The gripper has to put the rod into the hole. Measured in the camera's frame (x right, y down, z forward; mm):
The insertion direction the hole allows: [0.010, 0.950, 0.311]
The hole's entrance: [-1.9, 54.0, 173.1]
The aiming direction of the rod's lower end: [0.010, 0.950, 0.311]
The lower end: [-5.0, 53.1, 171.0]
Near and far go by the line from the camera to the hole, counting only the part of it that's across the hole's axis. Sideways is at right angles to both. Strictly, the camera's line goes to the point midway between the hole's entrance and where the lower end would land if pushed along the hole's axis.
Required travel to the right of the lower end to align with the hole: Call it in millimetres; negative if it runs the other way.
3.2

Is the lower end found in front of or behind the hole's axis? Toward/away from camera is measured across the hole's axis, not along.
in front

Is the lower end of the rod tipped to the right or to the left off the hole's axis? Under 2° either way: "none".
none
